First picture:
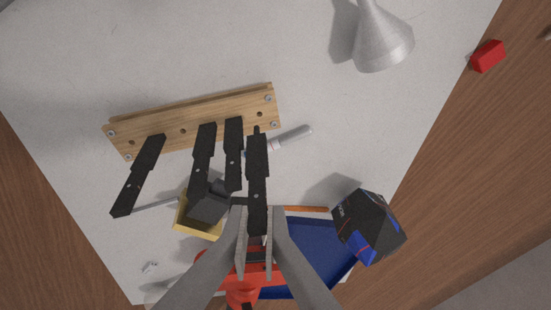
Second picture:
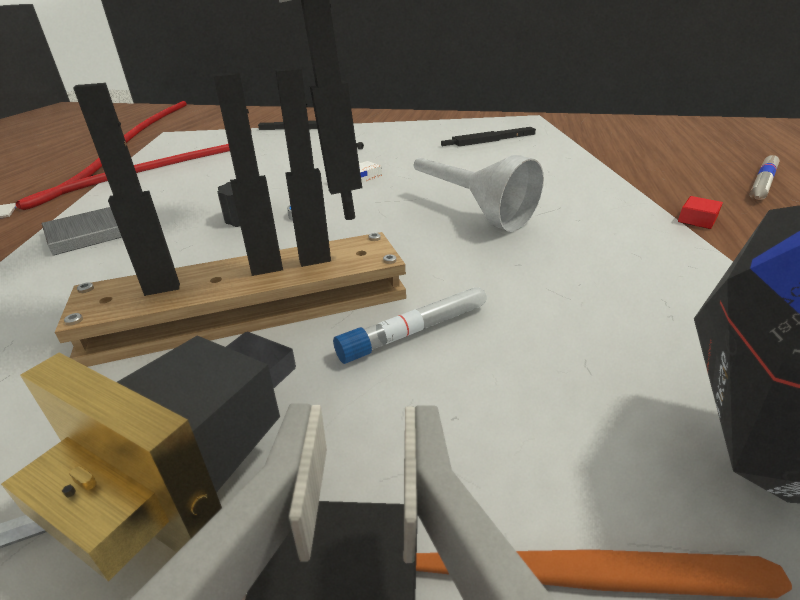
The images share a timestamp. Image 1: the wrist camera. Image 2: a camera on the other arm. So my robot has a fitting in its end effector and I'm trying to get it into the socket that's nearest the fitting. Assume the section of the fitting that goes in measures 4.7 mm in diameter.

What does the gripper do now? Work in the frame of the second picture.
Swing the fitting's tail end 4° right, pivoting on its tip. Shift the fitting 3.6 mm right and 1.7 mm farther from the camera. Then slide it straight in.
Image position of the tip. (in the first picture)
(256, 127)
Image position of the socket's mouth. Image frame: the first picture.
(259, 114)
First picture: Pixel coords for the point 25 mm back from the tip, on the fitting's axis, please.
(256, 146)
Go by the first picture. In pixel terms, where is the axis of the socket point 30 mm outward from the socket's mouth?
(262, 133)
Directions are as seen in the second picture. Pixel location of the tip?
(350, 218)
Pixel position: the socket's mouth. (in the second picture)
(361, 253)
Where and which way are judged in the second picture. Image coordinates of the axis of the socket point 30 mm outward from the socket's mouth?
(356, 190)
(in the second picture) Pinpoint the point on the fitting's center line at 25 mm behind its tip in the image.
(341, 161)
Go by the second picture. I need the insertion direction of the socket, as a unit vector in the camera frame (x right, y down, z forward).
[0.03, 0.83, 0.56]
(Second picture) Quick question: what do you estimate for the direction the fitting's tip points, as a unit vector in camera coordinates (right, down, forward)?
[0.09, 0.82, 0.56]
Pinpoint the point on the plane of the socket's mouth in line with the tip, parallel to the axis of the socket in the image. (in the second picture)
(353, 255)
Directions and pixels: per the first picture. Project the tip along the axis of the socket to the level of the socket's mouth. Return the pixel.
(255, 116)
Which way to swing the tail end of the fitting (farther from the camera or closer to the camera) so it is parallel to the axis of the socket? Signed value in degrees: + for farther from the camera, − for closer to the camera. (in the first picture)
1
